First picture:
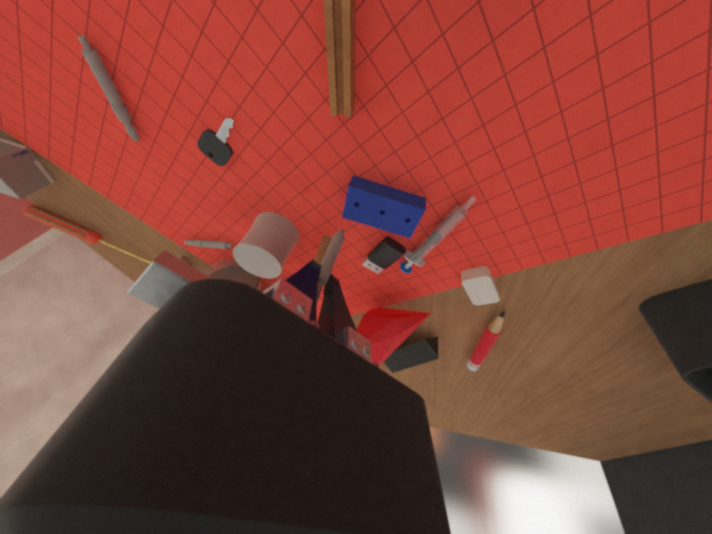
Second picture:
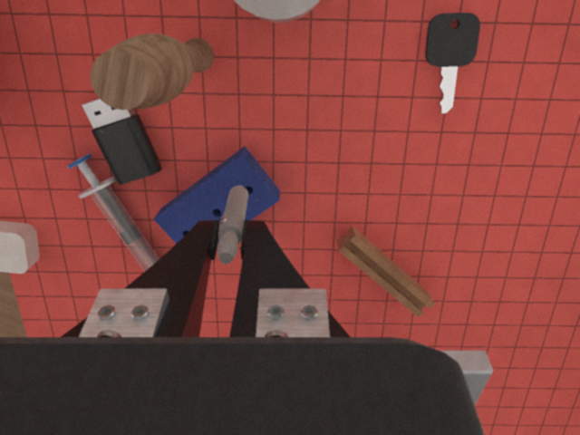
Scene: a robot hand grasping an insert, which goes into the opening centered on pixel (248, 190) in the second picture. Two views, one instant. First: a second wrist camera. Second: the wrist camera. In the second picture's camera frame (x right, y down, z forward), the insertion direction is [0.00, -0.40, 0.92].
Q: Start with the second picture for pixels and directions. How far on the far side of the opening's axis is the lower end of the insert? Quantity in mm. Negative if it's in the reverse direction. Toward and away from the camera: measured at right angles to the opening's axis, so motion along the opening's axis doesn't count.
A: -8

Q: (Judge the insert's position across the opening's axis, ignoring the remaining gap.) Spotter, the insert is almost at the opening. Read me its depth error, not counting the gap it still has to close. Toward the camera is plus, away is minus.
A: +8 mm

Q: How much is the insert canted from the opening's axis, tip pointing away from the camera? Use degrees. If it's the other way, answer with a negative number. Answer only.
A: 1.4

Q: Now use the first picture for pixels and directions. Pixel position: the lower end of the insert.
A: x=341, y=231

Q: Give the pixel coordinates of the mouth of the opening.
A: x=356, y=204

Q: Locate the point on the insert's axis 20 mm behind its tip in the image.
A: x=333, y=250

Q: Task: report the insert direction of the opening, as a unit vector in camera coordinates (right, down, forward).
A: [0.20, -0.73, 0.65]

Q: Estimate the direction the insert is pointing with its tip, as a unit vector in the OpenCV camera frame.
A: [0.24, -0.72, 0.66]

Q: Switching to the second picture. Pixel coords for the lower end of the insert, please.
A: x=239, y=189

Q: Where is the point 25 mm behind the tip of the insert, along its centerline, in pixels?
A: x=235, y=212

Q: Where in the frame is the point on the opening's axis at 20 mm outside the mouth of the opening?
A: x=244, y=206

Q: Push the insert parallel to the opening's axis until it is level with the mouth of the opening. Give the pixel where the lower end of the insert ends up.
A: x=244, y=172

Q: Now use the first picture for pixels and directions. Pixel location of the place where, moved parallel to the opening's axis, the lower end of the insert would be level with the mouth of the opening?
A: x=349, y=211
